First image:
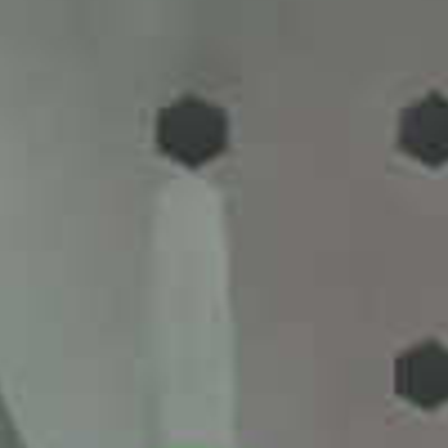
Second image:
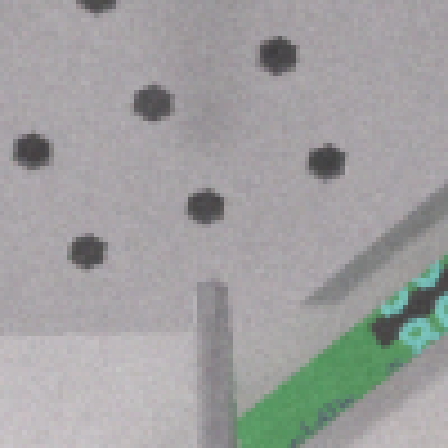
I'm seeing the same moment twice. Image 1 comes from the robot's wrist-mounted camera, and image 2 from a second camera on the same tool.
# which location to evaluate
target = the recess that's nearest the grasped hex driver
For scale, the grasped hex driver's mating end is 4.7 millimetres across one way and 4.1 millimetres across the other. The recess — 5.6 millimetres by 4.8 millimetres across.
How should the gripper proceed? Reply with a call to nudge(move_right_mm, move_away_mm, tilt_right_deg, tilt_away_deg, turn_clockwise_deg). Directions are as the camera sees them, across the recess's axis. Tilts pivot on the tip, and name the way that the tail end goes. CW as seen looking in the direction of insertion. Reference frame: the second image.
nudge(-0.2, 0.0, 0, 0, 0)
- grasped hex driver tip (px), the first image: (189, 208)
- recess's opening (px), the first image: (191, 134)
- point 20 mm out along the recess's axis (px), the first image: (191, 194)
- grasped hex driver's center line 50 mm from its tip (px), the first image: (189, 411)
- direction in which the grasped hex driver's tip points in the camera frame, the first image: [0.01, -0.39, 0.92]
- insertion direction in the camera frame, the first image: [0.02, -0.39, 0.92]
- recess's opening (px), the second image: (206, 207)
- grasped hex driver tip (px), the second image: (211, 292)
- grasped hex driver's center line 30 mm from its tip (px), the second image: (216, 423)
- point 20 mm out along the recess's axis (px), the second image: (208, 279)
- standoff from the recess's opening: 23 mm
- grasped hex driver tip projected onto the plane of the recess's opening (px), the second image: (208, 207)
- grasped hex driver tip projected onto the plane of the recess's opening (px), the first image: (190, 137)
